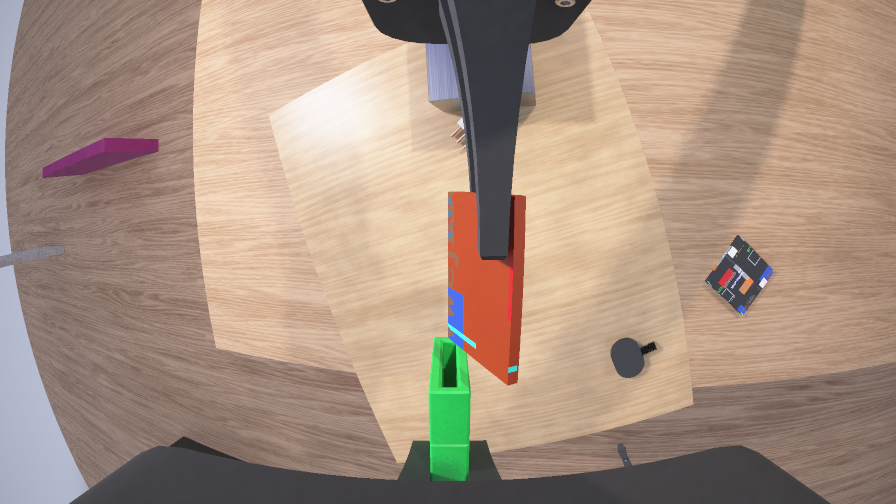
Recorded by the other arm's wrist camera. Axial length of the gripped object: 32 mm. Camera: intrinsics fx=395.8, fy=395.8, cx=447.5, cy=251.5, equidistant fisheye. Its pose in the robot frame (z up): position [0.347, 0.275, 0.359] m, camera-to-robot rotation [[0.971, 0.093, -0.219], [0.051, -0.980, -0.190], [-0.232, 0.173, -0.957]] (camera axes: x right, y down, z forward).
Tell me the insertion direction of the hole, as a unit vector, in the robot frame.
[0.06, -1.00, 0.00]
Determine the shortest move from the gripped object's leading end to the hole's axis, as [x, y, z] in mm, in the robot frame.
[-9.2, -0.6, -14.3]
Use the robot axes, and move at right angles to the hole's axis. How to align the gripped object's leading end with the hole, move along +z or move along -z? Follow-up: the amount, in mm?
-z, 14 mm
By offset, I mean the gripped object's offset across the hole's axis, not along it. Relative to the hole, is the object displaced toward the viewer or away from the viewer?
Toward the viewer
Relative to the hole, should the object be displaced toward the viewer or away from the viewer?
Away from the viewer
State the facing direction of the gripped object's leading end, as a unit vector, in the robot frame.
[0.05, -1.00, 0.00]
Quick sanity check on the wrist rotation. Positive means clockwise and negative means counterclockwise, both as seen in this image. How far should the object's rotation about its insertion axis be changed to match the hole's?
25°
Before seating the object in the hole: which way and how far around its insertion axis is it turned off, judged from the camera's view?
counterclockwise 25°
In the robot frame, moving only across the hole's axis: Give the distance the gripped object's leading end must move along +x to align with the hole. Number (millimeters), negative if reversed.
-9
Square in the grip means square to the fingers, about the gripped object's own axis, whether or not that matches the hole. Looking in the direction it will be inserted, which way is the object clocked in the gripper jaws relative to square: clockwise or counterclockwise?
Counterclockwise
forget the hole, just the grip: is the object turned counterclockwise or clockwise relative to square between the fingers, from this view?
counterclockwise
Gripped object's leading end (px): (478, 358)
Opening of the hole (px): (449, 360)
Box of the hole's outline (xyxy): [441, 340, 457, 385]
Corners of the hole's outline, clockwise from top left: (443, 340), (455, 340), (457, 385), (441, 385)
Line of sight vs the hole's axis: 64°
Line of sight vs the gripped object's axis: 64°
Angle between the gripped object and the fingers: 0°
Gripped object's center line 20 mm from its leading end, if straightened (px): (480, 258)
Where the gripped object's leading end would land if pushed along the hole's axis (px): (477, 393)
